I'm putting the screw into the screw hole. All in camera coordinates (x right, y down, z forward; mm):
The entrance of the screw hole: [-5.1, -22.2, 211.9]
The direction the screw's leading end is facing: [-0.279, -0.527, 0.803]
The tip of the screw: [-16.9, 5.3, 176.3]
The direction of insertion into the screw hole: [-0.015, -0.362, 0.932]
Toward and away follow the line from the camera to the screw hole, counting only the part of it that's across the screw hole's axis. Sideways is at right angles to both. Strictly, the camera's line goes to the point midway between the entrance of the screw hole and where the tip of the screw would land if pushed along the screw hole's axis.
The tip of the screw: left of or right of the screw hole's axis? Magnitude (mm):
11 mm left
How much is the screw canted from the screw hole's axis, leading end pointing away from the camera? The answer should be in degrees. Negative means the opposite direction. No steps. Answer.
-9.9
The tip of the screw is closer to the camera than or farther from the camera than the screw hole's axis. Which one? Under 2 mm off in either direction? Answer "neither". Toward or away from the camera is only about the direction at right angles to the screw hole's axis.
farther
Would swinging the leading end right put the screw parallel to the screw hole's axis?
yes
